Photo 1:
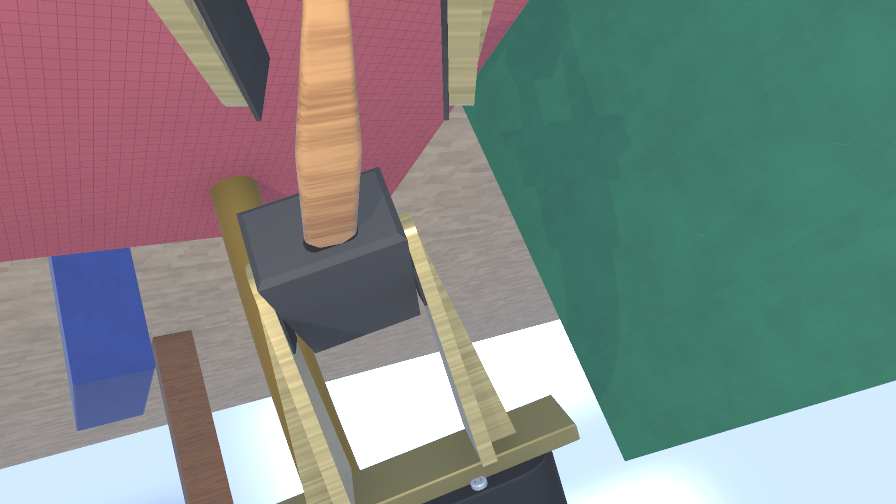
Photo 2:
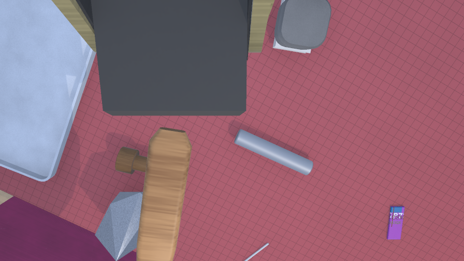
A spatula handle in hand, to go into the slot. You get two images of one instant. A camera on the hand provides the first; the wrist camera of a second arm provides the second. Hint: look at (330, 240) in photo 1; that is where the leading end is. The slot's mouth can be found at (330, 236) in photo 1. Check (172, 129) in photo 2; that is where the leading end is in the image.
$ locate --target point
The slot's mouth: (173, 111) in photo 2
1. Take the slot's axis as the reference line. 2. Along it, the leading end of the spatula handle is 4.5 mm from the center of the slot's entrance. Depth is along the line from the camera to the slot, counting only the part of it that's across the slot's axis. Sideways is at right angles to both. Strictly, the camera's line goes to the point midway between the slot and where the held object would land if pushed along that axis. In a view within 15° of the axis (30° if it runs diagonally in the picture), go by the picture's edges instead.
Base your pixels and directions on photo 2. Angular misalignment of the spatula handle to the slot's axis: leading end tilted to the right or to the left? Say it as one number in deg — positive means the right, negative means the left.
10
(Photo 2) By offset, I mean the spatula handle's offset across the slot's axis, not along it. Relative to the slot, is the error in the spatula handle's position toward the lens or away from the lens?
Toward the lens
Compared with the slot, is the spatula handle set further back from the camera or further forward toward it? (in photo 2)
Further forward
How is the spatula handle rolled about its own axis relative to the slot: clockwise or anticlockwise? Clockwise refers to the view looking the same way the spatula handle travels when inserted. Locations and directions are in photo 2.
clockwise
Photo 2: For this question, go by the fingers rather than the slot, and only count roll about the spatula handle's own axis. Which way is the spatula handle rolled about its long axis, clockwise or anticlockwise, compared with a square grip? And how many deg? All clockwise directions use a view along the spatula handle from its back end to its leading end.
anticlockwise, 18°
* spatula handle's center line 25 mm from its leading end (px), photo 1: (329, 185)
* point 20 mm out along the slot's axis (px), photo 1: (313, 198)
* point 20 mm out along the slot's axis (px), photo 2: (176, 176)
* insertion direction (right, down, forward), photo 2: [0.00, -0.97, -0.26]
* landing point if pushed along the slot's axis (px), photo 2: (171, 114)
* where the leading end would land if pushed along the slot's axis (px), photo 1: (334, 248)
